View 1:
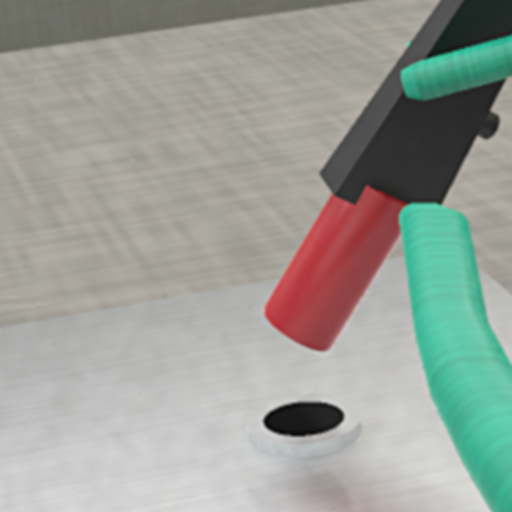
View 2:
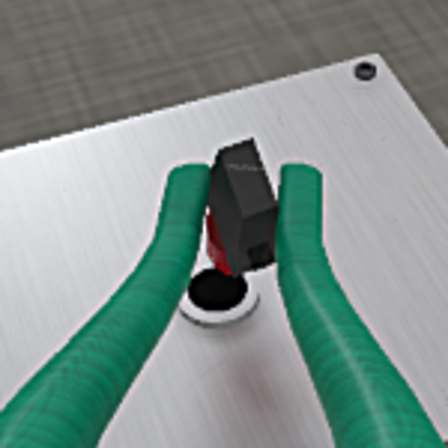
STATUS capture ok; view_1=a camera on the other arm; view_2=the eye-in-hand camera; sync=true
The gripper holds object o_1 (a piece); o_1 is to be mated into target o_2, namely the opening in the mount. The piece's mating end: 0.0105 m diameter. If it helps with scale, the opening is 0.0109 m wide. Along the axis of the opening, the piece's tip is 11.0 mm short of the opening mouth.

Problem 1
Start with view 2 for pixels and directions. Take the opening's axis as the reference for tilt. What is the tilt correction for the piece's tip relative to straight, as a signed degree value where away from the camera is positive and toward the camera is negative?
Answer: -34°
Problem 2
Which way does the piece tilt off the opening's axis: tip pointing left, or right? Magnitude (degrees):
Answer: Left, 2°
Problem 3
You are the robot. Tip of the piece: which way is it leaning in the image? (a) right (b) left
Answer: b
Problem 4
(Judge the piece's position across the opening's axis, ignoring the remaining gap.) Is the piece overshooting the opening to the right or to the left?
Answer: right
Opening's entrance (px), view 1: [303, 418]
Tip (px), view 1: [296, 329]
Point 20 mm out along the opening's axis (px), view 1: [292, 277]
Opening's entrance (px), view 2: [217, 289]
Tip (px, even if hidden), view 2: [236, 245]
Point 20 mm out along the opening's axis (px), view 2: [209, 211]
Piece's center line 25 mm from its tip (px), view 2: [240, 220]
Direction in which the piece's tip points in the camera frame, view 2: [-0.10, 0.23, 0.97]
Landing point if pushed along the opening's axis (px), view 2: [239, 286]
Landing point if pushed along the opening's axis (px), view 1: [302, 405]
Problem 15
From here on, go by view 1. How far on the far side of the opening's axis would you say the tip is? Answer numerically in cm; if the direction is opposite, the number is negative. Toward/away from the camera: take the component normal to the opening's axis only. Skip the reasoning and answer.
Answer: 0.39
